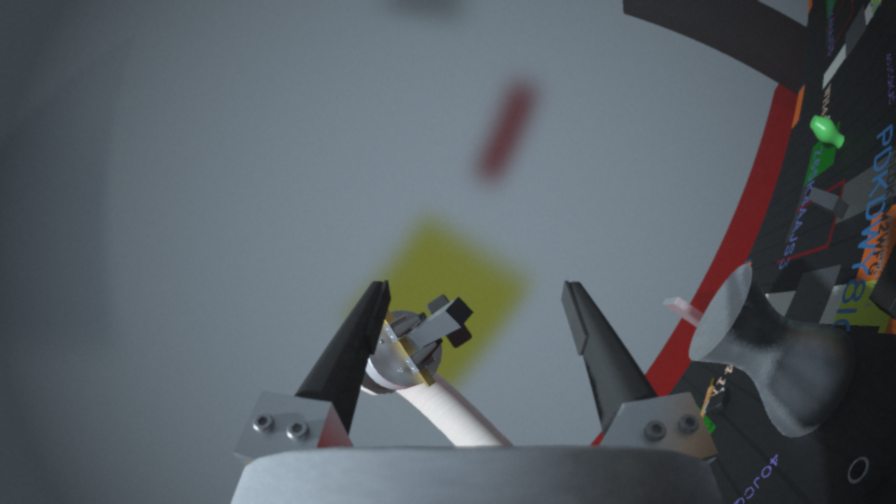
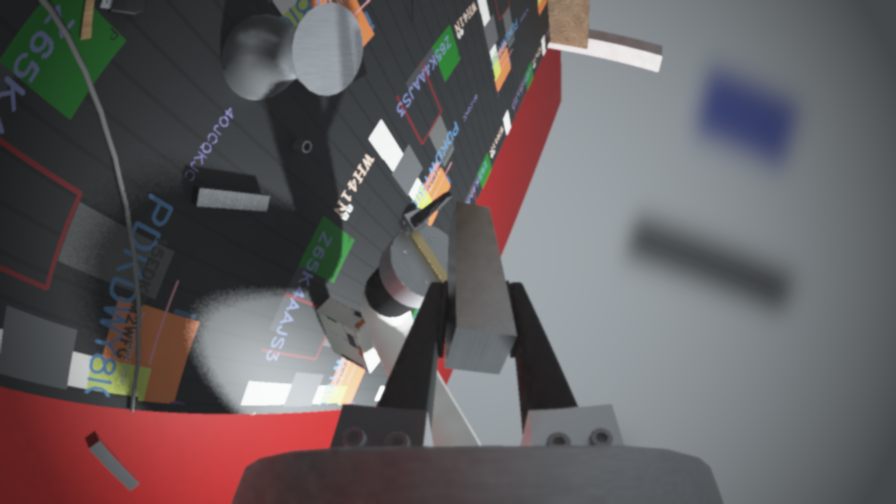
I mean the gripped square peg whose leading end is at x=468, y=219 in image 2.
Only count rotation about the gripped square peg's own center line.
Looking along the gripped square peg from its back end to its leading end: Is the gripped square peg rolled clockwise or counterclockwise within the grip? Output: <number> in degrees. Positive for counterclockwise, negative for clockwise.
-13
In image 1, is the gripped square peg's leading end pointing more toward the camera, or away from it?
Toward
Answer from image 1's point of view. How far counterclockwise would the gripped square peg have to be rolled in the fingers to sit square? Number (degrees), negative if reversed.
-13
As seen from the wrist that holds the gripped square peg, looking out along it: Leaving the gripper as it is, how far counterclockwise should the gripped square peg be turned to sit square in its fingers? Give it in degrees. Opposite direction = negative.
13
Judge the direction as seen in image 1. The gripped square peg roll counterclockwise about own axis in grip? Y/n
Yes
